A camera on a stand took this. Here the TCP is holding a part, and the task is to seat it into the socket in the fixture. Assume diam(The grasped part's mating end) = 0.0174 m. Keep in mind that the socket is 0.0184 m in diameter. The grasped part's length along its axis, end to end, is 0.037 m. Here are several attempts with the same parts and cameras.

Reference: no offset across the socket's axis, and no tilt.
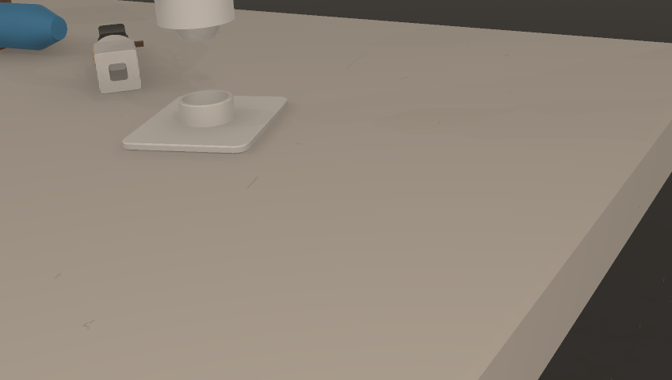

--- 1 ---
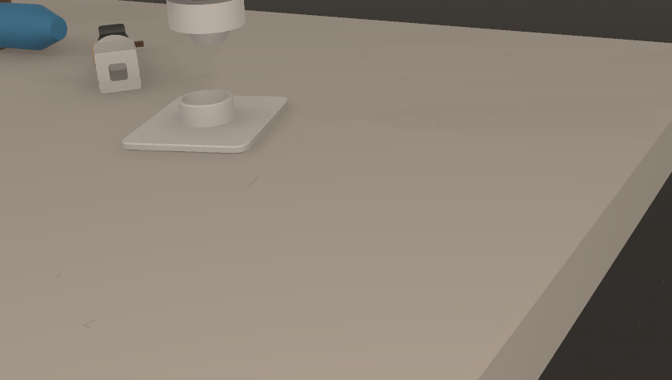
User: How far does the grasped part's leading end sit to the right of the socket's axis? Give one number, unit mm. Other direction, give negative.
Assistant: 3.9
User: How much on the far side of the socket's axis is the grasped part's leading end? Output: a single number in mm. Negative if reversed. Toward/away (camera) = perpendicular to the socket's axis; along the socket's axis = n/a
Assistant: 3.9
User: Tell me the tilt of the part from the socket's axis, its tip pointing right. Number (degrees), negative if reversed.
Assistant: -1
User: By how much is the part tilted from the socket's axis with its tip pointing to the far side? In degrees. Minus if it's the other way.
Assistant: 3
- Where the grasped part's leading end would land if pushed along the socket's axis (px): x=215, y=93

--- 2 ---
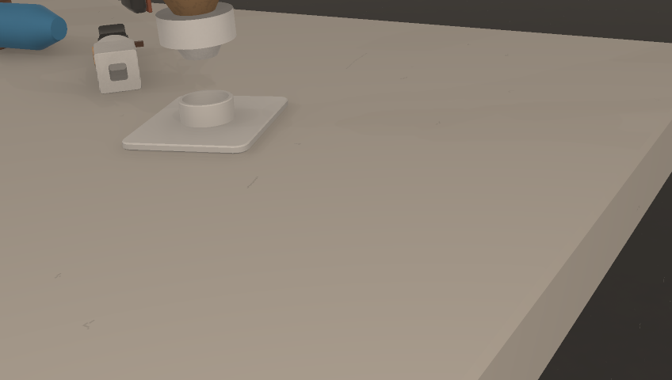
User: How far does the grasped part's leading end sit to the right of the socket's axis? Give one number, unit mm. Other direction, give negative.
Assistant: 0.1
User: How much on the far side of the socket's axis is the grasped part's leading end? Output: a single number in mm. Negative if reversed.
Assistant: 0.0
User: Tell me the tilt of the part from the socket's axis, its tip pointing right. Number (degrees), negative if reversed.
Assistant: 1
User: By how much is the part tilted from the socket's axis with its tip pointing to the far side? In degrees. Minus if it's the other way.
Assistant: 2
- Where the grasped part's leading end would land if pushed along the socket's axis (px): x=205, y=97

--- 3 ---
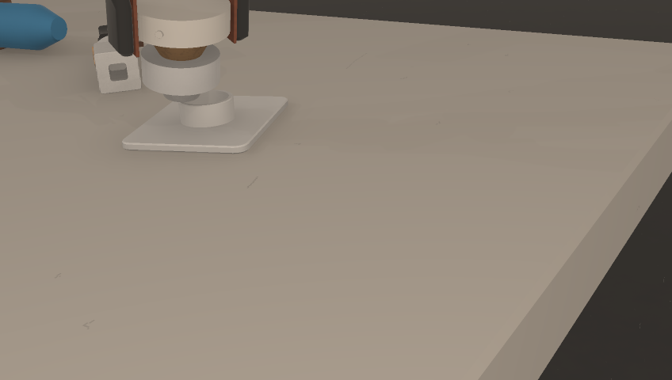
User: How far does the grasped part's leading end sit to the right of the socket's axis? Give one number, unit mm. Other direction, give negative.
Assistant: -9.0
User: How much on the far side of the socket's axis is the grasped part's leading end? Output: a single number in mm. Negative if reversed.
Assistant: -5.3
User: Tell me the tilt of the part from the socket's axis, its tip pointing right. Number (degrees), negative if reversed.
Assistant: -6
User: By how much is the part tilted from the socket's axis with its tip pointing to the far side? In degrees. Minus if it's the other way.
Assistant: 9
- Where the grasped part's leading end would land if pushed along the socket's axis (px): x=182, y=103

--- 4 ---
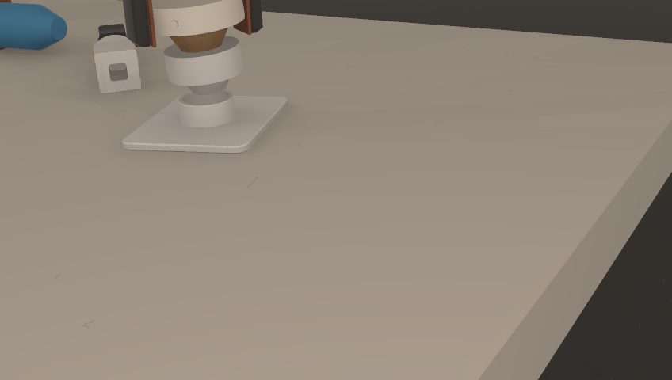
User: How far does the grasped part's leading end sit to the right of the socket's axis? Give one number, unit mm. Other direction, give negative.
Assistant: 1.8
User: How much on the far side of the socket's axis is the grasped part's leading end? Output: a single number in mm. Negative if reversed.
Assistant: 0.6
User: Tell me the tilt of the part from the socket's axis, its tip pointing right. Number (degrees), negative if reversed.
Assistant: 3
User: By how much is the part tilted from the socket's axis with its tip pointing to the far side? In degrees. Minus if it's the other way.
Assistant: 1
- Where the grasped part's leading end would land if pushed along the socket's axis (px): x=210, y=96

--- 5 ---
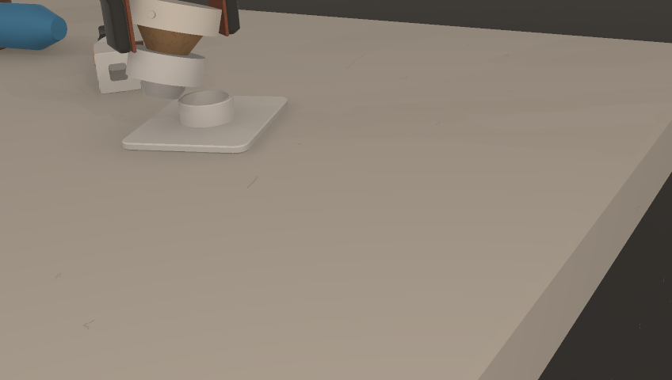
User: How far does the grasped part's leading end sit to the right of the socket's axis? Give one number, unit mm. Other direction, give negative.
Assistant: -16.9
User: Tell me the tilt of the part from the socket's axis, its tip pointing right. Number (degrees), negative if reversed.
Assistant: -15
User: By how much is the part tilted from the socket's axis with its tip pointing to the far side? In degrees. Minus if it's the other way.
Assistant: -8
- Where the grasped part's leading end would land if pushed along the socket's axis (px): x=162, y=100

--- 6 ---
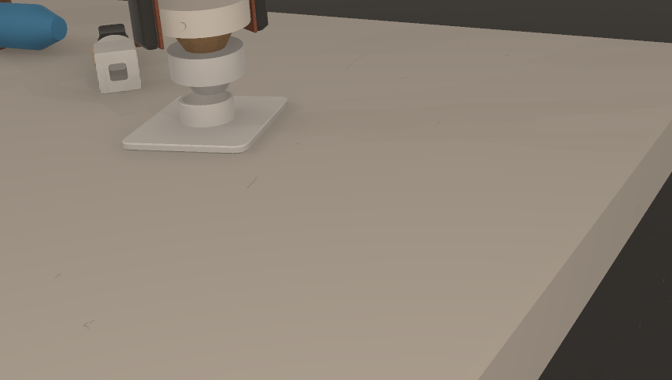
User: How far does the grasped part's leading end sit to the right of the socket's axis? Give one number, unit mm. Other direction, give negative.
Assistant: 2.2
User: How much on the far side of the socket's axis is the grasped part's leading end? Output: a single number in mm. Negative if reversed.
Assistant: 0.9
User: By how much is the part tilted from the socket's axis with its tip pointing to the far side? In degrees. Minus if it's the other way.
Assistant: 5
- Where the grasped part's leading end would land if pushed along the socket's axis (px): x=211, y=96
